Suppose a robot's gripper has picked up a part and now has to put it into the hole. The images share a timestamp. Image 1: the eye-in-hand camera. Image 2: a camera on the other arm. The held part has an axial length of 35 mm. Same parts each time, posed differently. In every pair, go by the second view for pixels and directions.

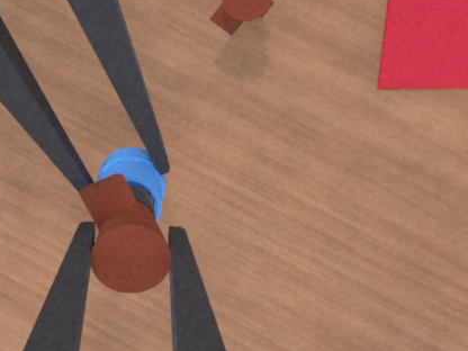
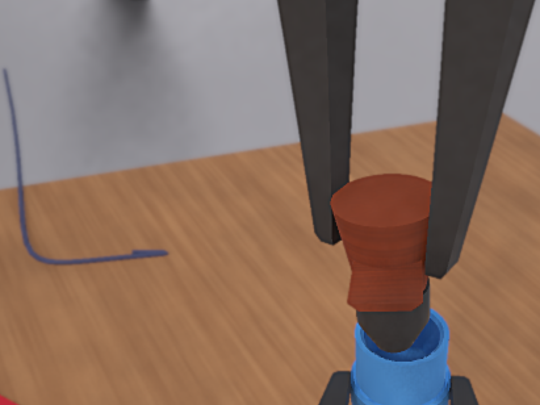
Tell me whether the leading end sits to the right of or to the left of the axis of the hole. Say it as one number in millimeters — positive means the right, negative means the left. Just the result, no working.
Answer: -1.6
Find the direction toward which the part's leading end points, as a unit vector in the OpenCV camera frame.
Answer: [0.06, 0.81, 0.58]

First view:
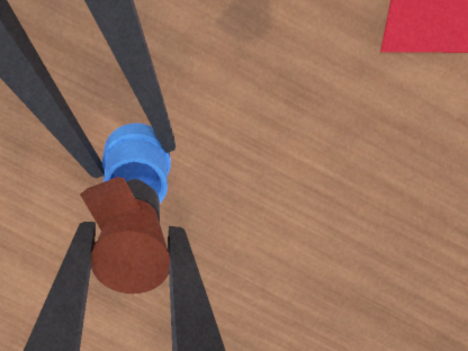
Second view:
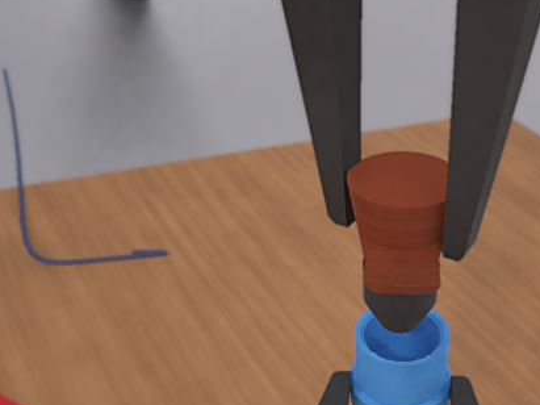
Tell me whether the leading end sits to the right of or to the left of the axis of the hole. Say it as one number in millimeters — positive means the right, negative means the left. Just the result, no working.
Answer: -0.8
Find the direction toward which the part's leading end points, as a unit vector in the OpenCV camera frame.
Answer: [-0.01, 0.78, 0.63]

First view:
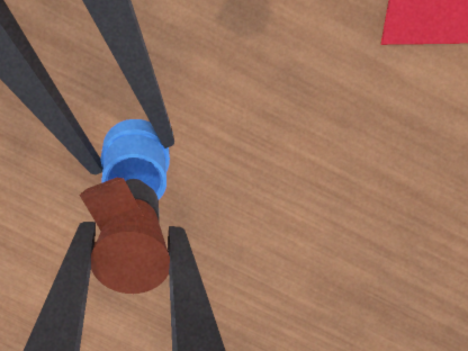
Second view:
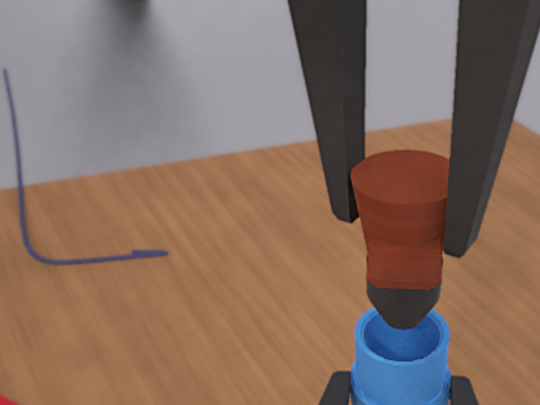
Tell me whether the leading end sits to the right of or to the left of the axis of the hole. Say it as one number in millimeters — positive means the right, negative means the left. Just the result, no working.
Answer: 0.0
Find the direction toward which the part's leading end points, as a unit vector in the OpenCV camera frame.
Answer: [0.00, 0.78, 0.62]

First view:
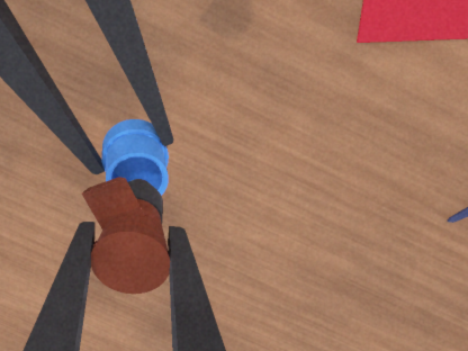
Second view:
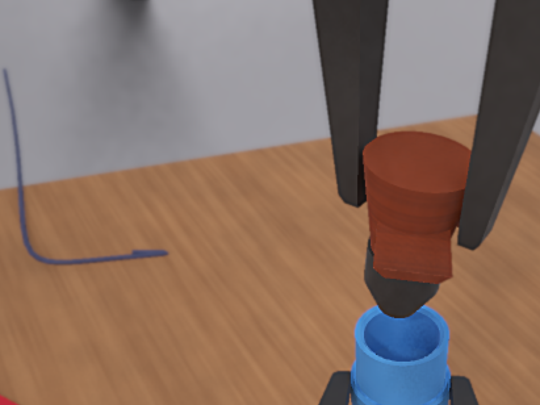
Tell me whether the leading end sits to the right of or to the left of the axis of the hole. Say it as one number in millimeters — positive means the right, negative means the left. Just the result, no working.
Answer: -1.2
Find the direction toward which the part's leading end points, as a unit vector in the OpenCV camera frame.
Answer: [-0.10, 0.75, 0.66]
